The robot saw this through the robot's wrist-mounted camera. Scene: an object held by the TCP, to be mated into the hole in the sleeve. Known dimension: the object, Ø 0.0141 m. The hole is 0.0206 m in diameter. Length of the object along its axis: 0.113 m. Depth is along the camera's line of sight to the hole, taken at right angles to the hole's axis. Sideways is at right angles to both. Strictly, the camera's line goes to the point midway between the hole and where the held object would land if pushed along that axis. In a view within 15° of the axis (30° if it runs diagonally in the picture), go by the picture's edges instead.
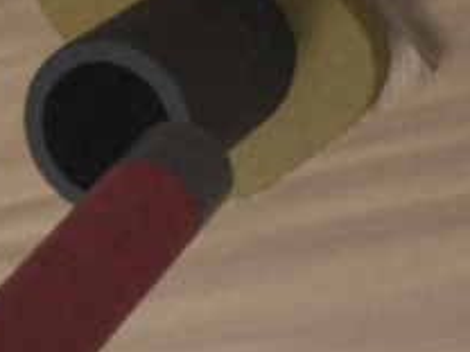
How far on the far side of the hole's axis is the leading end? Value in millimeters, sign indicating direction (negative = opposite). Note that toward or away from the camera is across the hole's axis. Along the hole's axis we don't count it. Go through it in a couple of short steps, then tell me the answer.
Leading end at x=186, y=165, hole at x=105, y=131
Gap along the axis ≈ 10.2 mm
Pushed straight in, it lands at x=218, y=139
Its miss has a component of 86.0 px nearer to the camera
Scale that way ≈ 6.38 px/mm
Offset = 86.0 / 6.38 = 13.5 mm
Answer: -13.5

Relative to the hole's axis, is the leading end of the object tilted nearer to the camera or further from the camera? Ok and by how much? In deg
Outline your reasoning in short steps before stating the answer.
Leading end at x=186, y=165
30 mm back along its center line: x=76, y=288
If it were straight, that would be at x=77, y=253
The difference has a component of 23.9 px further from the camera
At about 6.8 px/mm, that's 23.9 / 6.8 = 3.5 mm
Its rear end leans asin(3.5 / 30) = 7° that way, so its leading end points nearer to the camera
Answer: nearer, 7°

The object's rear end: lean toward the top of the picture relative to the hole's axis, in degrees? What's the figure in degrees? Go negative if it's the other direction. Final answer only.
-7
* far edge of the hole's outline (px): x=57, y=169
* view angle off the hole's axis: 33°
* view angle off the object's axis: 39°
